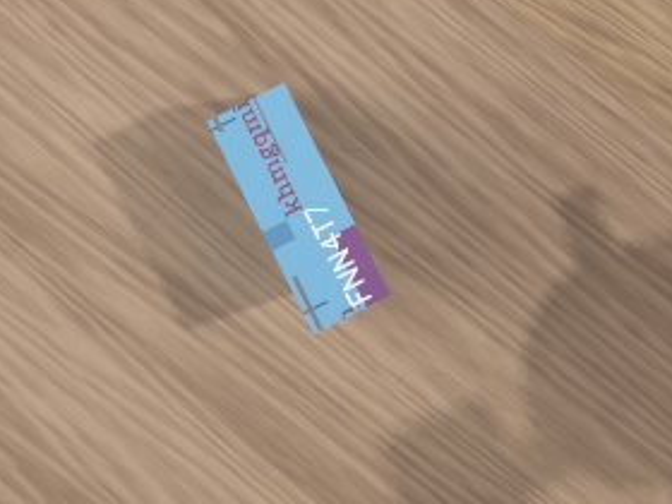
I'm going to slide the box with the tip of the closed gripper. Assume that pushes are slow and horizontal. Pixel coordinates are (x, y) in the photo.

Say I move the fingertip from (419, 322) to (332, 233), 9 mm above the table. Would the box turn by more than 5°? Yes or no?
No
